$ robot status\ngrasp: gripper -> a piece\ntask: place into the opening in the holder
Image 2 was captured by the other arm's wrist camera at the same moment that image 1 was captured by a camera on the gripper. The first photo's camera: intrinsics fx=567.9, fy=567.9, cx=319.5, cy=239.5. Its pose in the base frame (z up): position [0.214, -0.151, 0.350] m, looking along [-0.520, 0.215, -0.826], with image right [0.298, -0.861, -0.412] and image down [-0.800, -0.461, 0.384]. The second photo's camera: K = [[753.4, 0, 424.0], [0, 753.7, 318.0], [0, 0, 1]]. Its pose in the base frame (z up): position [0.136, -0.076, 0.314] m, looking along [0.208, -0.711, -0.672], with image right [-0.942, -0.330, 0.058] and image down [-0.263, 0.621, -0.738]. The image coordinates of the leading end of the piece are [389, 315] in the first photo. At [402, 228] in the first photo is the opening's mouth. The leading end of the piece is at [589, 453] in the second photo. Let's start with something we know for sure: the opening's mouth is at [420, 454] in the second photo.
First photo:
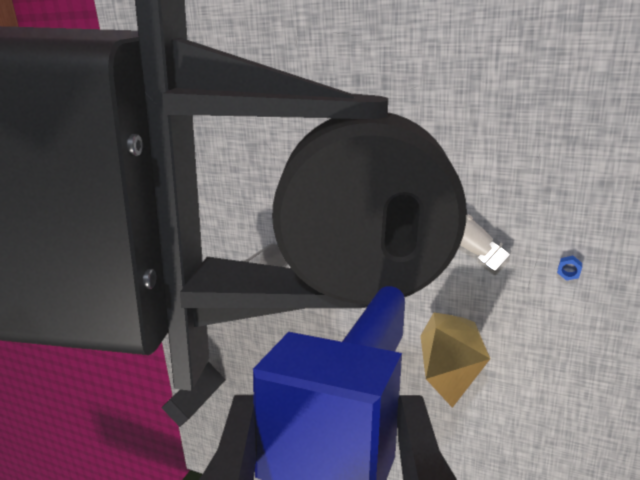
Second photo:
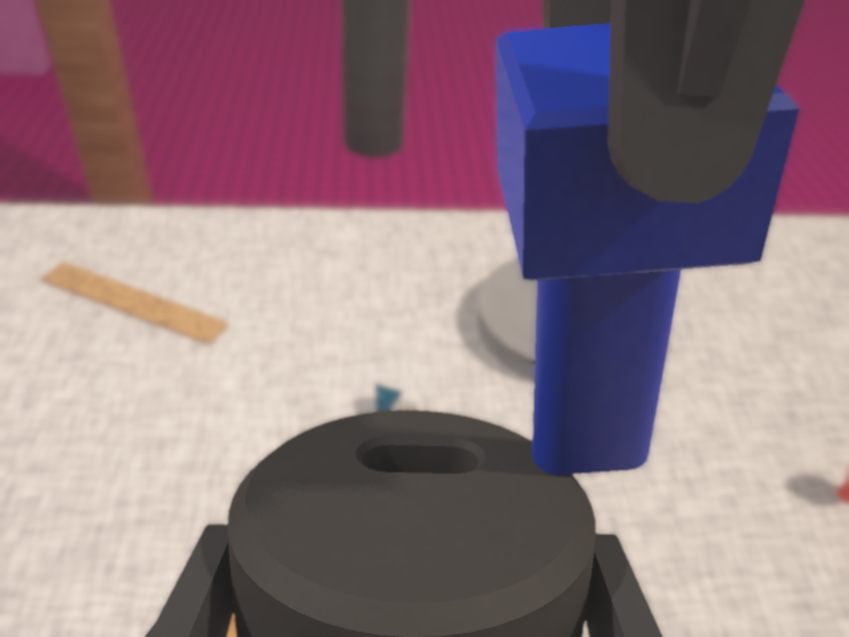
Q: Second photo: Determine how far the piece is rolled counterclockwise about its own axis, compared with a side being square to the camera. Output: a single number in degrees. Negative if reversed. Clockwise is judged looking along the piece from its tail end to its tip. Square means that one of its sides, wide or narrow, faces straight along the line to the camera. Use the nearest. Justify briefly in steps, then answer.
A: Across its tip, its midline runs from [532, 457] to [647, 449]
Square to the camera, that would run from [532, 445] to [649, 461]
So it's rolled about 16° counterclockwise
Final answer: 16

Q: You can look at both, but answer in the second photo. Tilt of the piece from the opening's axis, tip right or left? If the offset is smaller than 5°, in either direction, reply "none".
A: none

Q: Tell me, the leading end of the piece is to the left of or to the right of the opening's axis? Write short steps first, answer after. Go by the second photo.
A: Tip at [589, 453], opening at [420, 454]
Gap along the axis ≈ 1.7 mm
Pushed straight in, it lands at [588, 463]
Its miss has a component of 168.2 px right
Scale that way ≈ 7.39 px/mm
Offset = 168.2 / 7.39 = 22.8 mm
Final answer: Right

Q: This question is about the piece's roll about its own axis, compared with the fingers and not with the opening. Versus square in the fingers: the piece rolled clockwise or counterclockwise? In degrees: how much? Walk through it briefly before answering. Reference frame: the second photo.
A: Across its tip, its midline runs from [532, 457] to [647, 449]
Square in the fingers, that would run from [532, 458] to [647, 448]
So it's rolled about 1° clockwise
Final answer: 1° clockwise

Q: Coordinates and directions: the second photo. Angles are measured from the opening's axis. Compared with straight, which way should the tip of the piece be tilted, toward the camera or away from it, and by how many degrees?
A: Toward the camera, 18°

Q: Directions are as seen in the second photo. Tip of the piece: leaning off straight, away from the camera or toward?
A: Away

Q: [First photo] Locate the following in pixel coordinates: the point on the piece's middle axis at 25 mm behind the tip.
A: [361, 362]

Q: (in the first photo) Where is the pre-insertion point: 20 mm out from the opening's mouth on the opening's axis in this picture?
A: [410, 265]

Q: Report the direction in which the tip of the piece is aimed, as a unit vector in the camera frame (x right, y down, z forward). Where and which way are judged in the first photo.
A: [0.35, -0.28, 0.89]

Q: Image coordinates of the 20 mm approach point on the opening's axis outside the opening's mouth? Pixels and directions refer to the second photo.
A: [424, 317]

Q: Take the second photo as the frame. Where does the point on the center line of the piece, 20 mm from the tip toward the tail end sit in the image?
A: [601, 340]

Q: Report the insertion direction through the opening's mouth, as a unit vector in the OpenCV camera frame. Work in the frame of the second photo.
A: [-0.03, 0.93, 0.36]

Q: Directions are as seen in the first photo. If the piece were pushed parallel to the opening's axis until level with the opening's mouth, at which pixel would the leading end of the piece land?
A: [389, 311]

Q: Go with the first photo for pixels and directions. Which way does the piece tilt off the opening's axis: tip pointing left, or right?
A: Right

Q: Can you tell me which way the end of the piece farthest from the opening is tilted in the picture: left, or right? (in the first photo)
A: Left
